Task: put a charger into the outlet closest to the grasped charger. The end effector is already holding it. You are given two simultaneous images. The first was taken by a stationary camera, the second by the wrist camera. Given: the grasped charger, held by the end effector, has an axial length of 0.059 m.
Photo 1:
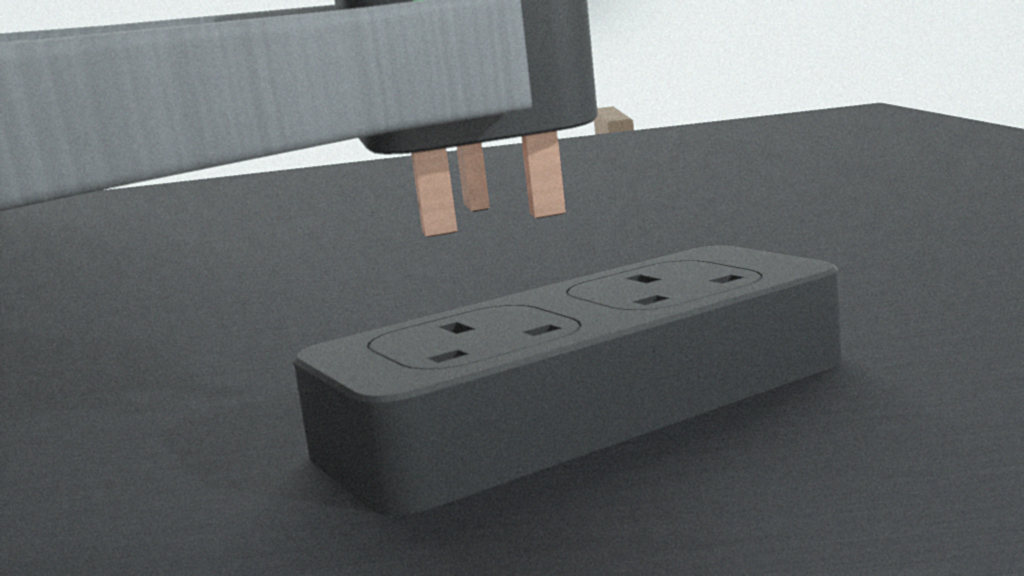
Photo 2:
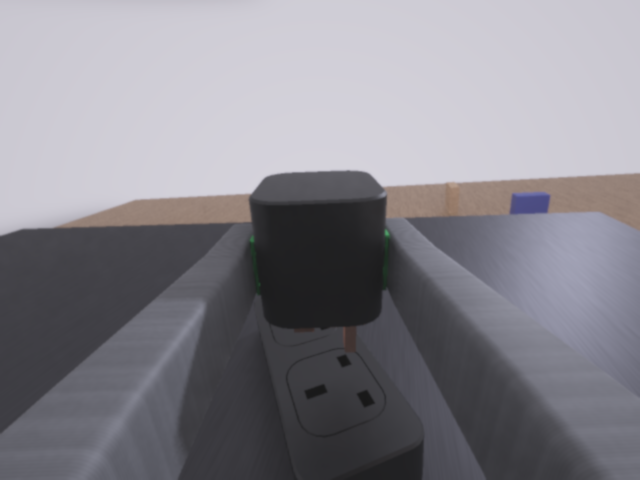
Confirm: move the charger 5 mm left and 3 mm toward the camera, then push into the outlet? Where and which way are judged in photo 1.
Not yet. Swing the charger's tail end 4 degrees away from the camera, pivoting on its tip. Twist it 18 degrees counterclockwise, as seen from its tail end. Then make that move, and slide it straight in.
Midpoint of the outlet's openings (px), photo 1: [473, 334]
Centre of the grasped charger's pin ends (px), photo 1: [484, 214]
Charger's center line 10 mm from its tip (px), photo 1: [478, 167]
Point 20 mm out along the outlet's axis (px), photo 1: [461, 240]
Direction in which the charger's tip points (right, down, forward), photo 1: [0.12, 0.95, 0.30]
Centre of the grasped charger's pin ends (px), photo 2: [323, 329]
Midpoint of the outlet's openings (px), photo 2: [333, 385]
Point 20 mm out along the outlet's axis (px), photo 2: [328, 346]
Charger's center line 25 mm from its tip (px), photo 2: [321, 274]
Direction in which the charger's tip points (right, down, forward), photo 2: [0.04, 0.92, 0.38]
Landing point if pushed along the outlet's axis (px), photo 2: [328, 375]
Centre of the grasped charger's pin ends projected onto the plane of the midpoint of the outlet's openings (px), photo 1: [497, 327]
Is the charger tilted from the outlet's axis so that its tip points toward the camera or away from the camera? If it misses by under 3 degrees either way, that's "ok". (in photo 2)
ok
